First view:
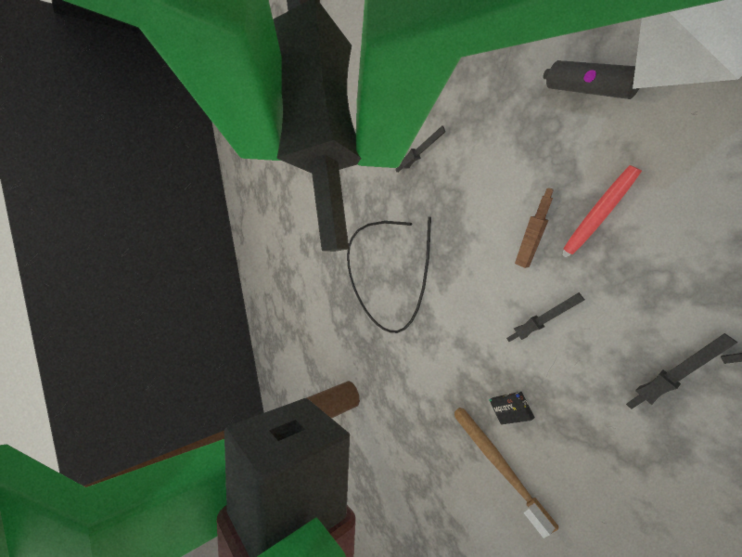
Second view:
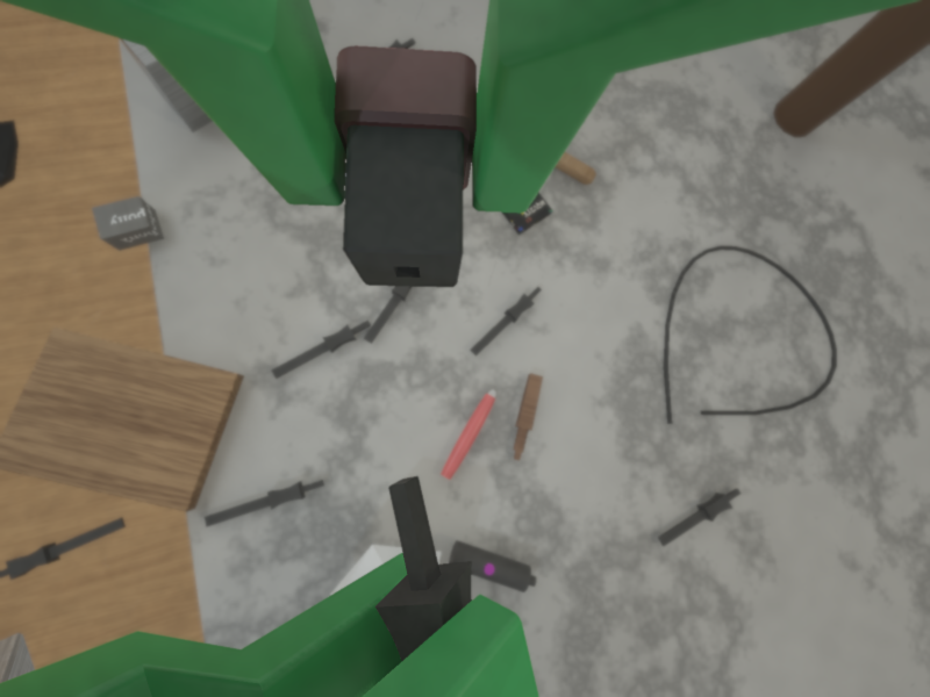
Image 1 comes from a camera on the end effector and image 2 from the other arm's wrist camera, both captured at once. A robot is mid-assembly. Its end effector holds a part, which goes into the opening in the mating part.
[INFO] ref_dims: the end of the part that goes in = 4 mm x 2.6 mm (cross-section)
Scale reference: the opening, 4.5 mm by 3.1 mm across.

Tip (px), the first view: (335, 250)
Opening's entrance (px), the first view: (287, 429)
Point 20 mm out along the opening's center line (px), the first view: (287, 303)
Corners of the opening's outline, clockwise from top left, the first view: (268, 430), (295, 419), (305, 429), (278, 441)
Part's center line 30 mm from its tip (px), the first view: (310, 53)
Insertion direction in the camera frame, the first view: [-0.05, 0.98, 0.18]
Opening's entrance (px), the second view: (407, 272)
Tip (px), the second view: (403, 480)
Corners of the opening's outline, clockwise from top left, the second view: (393, 266), (418, 267), (420, 277), (396, 276)
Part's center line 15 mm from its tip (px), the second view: (428, 592)
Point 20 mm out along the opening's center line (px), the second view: (403, 431)
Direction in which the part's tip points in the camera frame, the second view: [-0.24, -0.96, 0.11]
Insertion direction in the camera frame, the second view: [0.01, -0.99, 0.12]
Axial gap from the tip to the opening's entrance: 27.4 mm
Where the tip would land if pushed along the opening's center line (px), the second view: (407, 287)
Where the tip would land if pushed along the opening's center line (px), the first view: (330, 413)
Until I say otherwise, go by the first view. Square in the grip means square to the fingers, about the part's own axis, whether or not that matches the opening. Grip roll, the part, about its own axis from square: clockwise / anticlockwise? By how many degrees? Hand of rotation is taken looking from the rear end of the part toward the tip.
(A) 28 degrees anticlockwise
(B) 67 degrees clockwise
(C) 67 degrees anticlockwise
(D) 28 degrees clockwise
D
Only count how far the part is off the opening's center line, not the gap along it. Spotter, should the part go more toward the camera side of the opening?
Yes
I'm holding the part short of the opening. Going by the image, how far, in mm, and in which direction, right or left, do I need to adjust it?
6.8 mm, left
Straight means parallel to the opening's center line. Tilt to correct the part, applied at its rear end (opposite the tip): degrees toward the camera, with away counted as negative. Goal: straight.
12°
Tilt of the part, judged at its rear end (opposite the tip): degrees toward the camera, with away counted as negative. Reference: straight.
-12°
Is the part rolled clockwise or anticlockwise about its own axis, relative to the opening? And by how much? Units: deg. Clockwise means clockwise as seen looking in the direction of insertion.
Anticlockwise, 26 degrees
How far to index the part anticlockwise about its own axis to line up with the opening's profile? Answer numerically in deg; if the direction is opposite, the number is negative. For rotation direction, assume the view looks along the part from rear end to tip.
-26
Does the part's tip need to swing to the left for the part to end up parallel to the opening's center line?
Yes
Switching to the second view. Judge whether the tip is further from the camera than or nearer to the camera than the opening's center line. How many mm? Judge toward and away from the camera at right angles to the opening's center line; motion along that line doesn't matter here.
Further, 7.8 mm
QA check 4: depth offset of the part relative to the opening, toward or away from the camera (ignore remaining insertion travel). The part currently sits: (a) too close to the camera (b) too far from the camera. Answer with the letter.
b
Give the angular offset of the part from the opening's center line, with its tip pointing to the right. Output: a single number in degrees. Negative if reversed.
-14
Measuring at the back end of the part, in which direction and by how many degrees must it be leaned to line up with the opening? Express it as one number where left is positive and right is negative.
+14°
